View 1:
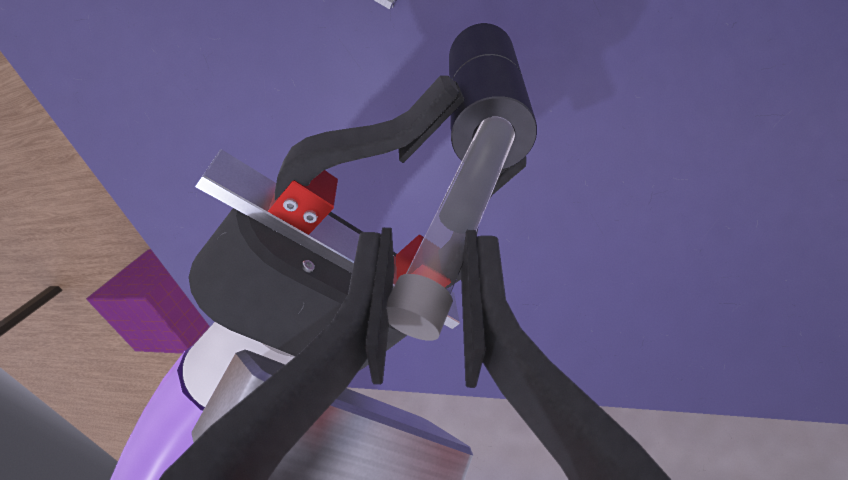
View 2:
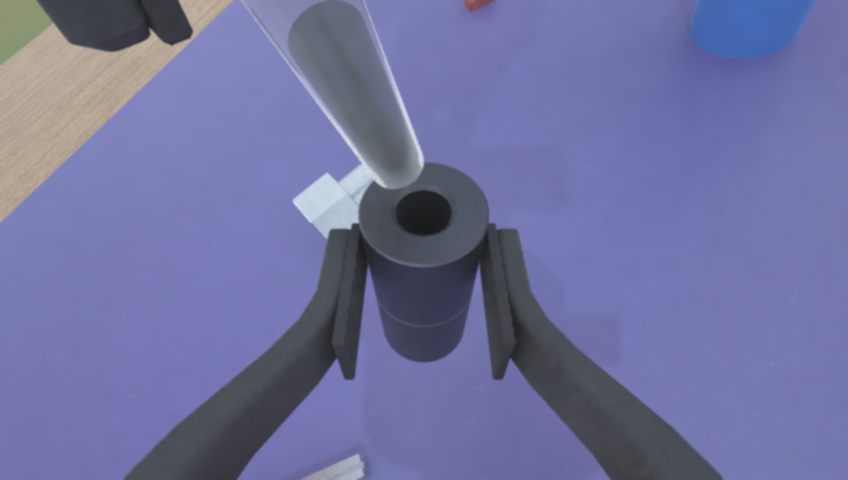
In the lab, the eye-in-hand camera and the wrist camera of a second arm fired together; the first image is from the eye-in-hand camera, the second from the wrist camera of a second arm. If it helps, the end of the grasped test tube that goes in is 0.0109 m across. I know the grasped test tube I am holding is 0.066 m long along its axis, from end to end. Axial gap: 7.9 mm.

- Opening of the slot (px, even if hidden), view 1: (493, 137)
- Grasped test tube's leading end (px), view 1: (497, 130)
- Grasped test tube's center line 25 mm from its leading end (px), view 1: (471, 188)
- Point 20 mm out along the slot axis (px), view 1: (499, 175)
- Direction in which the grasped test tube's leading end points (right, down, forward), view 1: [0.37, -0.76, 0.54]
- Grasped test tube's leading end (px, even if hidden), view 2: (397, 165)
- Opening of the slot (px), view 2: (423, 208)
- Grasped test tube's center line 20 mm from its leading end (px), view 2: (368, 112)
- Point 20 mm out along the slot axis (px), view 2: (423, 136)
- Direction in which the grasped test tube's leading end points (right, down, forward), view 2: [0.16, 0.23, 0.96]
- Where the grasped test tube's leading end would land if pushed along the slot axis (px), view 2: (399, 190)
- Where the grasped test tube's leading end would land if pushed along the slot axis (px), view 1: (495, 116)

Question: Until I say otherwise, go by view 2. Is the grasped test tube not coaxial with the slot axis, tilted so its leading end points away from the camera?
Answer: Yes

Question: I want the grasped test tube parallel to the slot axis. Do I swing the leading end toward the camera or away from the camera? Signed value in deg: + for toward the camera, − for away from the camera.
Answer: 19.4

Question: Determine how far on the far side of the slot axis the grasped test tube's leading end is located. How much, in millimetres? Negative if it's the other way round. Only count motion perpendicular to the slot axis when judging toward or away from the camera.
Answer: 5.2

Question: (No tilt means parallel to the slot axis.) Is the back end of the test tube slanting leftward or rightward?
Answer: It slants leftward.

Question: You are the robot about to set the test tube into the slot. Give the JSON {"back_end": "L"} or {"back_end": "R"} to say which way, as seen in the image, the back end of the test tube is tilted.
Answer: {"back_end": "L"}

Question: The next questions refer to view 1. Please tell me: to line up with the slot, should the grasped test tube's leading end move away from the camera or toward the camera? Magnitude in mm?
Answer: Away, 7.0 mm

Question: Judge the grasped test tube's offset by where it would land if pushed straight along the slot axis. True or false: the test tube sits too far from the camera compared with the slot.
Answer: False
